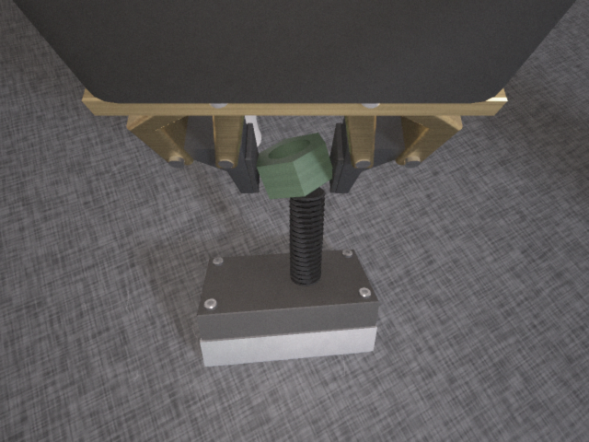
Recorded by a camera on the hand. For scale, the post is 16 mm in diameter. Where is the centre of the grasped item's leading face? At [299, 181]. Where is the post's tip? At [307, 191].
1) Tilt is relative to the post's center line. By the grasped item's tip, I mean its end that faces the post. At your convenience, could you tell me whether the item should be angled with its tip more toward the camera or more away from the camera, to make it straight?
Toward

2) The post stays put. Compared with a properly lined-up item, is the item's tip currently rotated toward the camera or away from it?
The tip is rotated 3° away from the camera.

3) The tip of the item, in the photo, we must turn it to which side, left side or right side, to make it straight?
left

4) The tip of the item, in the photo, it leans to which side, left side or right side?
right

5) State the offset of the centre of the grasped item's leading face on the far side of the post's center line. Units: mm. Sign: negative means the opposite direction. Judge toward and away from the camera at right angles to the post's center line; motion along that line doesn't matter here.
-10

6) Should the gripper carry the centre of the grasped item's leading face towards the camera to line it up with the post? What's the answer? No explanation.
No

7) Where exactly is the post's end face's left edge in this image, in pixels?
[290, 190]

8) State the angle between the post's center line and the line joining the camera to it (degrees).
67°

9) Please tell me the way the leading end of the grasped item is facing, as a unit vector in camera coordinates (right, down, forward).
[0.31, 0.82, 0.49]

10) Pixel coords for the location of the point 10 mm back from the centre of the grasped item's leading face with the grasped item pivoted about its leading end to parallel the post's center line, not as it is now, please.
[300, 156]

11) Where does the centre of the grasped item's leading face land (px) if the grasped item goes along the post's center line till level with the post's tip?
[299, 201]

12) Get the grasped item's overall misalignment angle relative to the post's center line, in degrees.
18°
